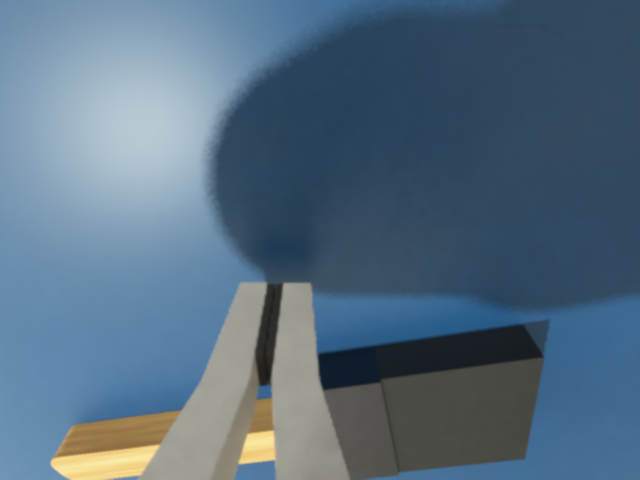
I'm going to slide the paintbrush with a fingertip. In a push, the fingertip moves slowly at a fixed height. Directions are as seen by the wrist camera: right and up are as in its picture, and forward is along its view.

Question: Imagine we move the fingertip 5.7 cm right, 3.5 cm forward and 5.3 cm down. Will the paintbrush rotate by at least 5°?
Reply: Yes
